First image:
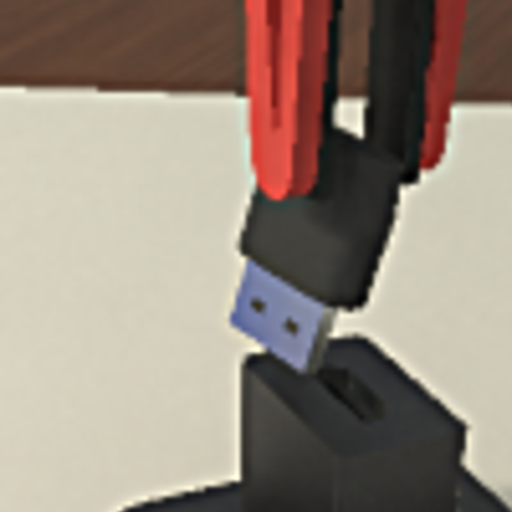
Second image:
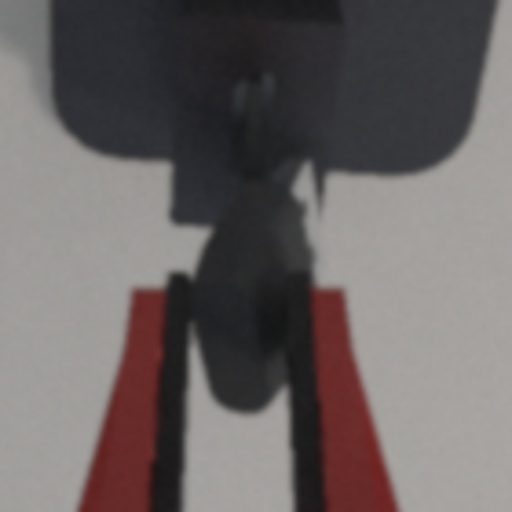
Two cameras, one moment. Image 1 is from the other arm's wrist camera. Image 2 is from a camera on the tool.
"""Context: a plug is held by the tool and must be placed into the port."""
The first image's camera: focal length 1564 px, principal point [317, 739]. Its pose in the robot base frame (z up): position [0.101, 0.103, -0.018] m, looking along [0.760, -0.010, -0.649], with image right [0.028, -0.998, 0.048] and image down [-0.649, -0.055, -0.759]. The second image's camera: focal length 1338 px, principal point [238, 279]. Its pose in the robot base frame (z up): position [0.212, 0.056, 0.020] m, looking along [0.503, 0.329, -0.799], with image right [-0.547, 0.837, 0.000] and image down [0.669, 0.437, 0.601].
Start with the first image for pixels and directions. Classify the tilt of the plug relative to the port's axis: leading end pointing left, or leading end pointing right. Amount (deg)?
15° left
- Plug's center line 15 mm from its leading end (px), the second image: [262, 285]
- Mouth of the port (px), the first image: [351, 391]
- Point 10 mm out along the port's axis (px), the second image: [253, 178]
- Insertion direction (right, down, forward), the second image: [0.00, -0.60, 0.80]
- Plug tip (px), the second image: [300, 211]
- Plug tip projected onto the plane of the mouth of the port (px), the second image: [299, 197]
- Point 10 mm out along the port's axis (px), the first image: [357, 316]
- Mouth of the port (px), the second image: [252, 130]
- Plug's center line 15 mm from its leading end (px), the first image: [314, 231]
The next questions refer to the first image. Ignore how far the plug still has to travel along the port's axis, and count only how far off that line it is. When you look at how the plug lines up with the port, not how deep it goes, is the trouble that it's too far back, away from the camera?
Yes
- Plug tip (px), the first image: [277, 348]
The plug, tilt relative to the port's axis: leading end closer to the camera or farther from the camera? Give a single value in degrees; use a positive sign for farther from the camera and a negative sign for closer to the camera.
-9
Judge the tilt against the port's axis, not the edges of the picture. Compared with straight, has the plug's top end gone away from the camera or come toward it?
Away
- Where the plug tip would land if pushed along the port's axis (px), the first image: [276, 370]
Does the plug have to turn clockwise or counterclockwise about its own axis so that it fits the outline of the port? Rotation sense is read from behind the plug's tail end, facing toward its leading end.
Clockwise
